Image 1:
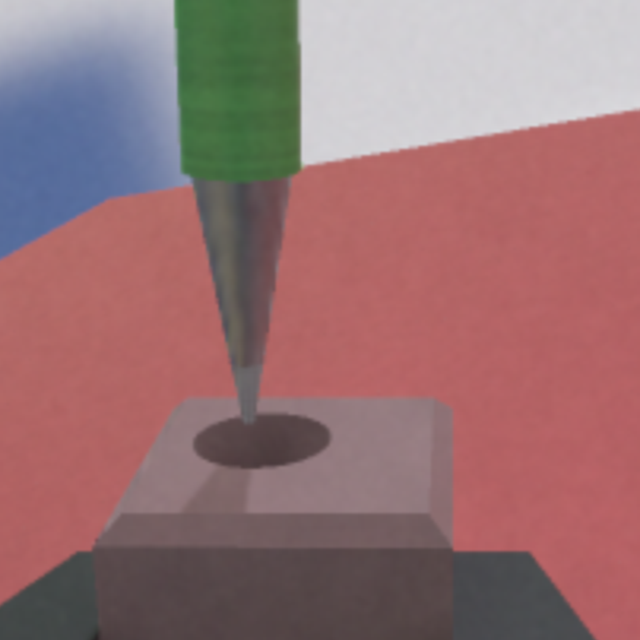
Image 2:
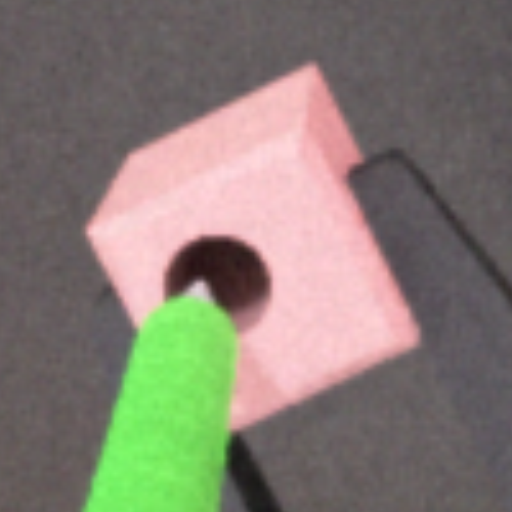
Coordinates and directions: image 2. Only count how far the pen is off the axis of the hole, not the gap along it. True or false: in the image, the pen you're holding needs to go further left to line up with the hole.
False
